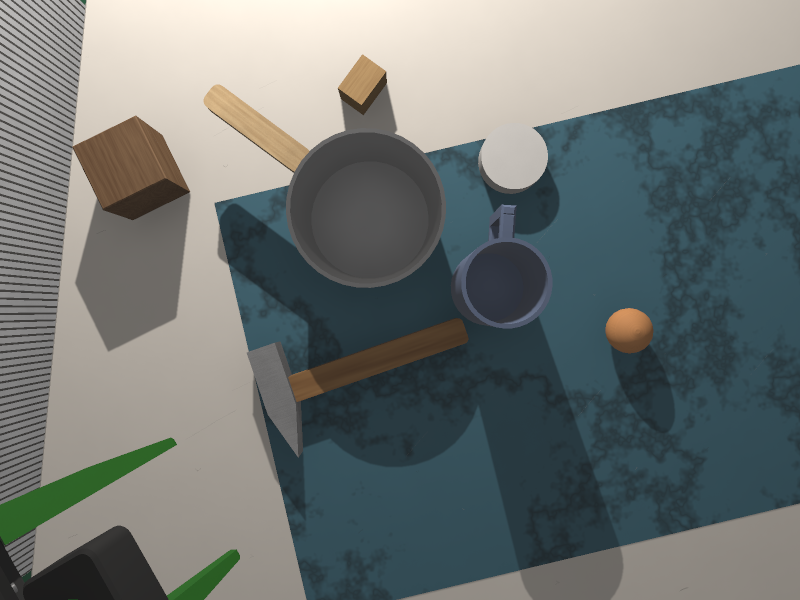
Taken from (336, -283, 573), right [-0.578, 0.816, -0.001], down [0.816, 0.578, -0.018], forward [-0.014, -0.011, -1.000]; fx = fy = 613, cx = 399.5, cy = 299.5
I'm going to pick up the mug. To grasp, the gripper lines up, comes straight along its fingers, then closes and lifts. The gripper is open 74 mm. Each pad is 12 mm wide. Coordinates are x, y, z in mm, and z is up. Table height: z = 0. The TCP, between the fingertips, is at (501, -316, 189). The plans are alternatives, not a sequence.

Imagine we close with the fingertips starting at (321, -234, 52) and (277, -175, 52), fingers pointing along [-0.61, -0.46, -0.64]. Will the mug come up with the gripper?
No

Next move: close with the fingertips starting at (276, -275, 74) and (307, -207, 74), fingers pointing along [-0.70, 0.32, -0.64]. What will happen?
It slips out as the fingers close.

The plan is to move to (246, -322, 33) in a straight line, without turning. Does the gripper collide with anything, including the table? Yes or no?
Yes
